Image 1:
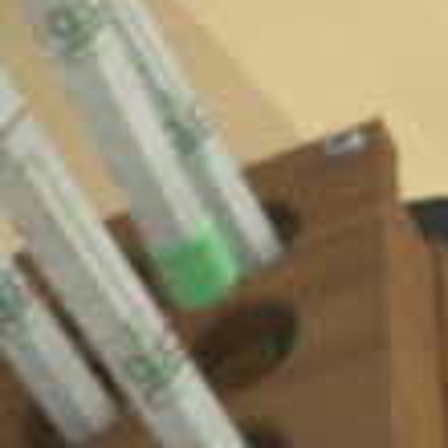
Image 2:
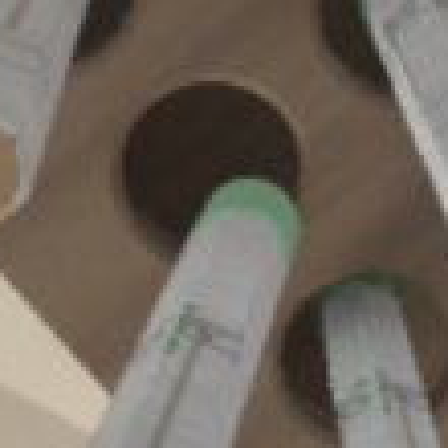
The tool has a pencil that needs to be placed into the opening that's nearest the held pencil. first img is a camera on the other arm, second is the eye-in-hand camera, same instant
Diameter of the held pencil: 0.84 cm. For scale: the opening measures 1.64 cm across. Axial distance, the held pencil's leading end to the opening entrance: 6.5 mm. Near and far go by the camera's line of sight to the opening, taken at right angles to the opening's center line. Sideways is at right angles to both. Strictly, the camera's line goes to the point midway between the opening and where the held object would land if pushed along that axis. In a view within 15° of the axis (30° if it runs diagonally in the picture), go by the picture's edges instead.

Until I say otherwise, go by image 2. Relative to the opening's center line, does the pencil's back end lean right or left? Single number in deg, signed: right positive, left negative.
-7

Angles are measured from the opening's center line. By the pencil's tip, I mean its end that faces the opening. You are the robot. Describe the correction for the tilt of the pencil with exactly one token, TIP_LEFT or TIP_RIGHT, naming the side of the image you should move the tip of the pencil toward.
TIP_LEFT

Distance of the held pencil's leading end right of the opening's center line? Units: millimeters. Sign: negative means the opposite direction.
3.5

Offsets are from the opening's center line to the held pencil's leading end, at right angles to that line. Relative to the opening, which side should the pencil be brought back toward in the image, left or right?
Left

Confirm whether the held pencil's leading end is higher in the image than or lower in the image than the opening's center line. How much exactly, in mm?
lower, 2.9 mm

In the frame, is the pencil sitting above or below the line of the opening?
Below
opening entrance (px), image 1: (233, 347)
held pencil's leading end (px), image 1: (206, 288)
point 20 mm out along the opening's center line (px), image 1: (158, 226)
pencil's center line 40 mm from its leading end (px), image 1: (75, 33)
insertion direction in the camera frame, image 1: [0.41, 0.69, 0.59]
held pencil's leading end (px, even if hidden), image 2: (251, 224)
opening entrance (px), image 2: (210, 174)
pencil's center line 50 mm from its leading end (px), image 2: (174, 413)
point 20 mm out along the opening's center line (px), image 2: (211, 230)
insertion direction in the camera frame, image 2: [0.05, -0.34, 0.94]
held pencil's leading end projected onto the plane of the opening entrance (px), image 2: (250, 206)
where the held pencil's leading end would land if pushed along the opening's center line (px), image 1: (229, 326)
